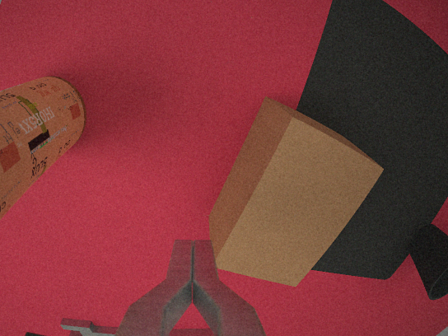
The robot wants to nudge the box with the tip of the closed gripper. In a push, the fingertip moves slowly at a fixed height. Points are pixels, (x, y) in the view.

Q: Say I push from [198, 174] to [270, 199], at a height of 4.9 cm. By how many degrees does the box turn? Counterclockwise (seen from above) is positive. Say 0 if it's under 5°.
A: 0

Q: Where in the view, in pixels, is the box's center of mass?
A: [285, 196]
